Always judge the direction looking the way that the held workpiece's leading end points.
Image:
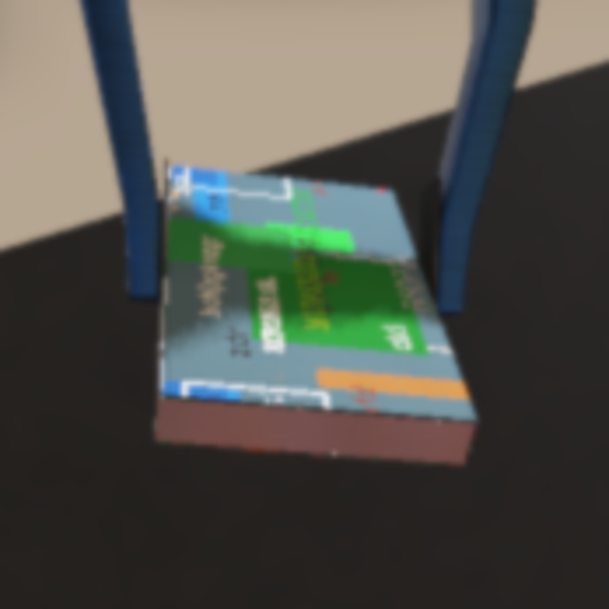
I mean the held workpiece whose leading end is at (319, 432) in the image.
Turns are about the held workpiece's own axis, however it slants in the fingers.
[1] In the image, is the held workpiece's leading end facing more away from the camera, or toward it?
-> toward

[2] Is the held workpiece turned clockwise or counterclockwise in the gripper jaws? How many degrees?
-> counterclockwise, 2.9 degrees

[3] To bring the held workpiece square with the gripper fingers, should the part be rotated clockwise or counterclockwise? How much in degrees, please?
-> clockwise, 2.9 degrees
